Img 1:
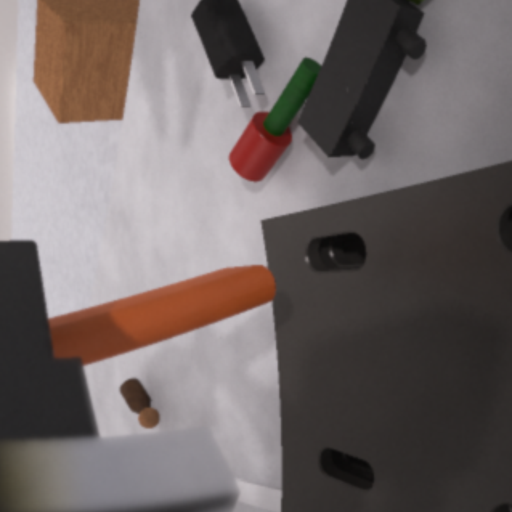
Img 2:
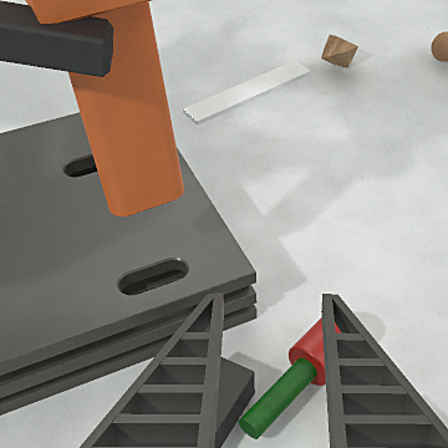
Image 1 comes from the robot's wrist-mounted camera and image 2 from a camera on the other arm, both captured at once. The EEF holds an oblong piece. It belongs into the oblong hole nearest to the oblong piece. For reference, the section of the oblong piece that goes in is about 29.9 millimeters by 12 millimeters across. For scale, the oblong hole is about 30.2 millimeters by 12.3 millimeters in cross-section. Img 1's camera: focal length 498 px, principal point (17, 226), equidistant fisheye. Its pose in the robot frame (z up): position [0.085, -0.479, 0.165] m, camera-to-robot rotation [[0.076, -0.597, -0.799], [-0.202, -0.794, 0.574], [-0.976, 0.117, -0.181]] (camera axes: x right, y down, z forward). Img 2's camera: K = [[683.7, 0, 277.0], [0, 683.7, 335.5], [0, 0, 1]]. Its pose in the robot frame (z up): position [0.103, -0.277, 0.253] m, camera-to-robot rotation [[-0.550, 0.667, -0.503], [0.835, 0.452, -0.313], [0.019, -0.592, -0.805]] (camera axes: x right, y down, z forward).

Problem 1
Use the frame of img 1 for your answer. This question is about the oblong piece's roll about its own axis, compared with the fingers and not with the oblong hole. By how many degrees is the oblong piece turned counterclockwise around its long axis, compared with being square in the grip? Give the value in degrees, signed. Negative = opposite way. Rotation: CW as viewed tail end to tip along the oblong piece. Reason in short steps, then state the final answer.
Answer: Across its tip, its midline runs from (244, 268) to (250, 298)
Square in the fingers, that would run from (248, 270) to (246, 297)
So it's rolled about 25° counterclockwise
Answer: 25

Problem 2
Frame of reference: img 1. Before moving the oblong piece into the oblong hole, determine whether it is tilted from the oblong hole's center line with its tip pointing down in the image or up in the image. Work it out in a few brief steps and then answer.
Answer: Tip at (247, 283)
50 mm back along its center line: (107, 328)
If it were straight, that would be at (103, 312)
The difference has a component of 16.6 px down in the image
At about 3.57 px/mm, that's 16.6 / 3.57 = 4.6 mm
Its tail end leans asin(4.6 / 50) = 5° that way, so its tip points up in the image
Answer: up

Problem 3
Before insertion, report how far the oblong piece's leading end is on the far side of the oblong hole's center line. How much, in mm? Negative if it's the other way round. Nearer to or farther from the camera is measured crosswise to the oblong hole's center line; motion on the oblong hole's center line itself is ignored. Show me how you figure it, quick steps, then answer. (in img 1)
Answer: Img 1: tip at (247, 283), oblong hole at (333, 253)
Img 2: tip at (147, 201), oblong hole at (153, 275)
Let g be the gap along the axis, d the offset away from img 1's camera, and s the offset downward in img 1
s ≈ 3.6 mm
In img 1 it looks 29.2 mm out along the axis: 0.7 g + 0.72 d - 0.01 s = 29.2
In img 2 it looks 3.3 mm across the axis (right is positive): 0.95 d - 0.3 s = 3.3
Solving: g = 37.0 mm, d = 4.6 mm
Answer: 4.6

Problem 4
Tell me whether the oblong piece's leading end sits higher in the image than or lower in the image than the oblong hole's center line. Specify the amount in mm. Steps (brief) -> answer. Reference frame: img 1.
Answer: Tip at (247, 283), oblong hole at (333, 253)
Gap along the axis ≈ 37.3 mm
Pushed straight in, it lands at (327, 265)
Its miss has a component of 10.3 px down in the image
Scale that way ≈ 2.85 px/mm
Offset = 10.3 / 2.85 = 3.6 mm
Answer: 3.6 mm lower

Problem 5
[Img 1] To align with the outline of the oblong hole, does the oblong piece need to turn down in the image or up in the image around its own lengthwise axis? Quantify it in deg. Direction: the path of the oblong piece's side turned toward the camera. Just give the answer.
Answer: 0°

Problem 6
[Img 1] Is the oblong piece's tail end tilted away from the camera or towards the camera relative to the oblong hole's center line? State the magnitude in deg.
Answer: 1° towards
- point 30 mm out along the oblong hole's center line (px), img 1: (271, 266)
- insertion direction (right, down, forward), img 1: [0.98, -0.12, 0.18]
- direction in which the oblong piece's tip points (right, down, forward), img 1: [0.95, -0.20, 0.22]
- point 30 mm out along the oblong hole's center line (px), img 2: (143, 224)
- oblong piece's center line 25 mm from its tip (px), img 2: (134, 145)
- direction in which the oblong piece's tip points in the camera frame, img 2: [0.05, 0.64, 0.76]
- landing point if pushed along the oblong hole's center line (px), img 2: (159, 266)

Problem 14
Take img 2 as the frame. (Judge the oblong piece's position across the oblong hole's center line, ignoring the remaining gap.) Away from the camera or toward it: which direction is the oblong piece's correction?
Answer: Toward the camera.

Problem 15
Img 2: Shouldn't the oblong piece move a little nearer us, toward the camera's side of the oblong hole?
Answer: Yes
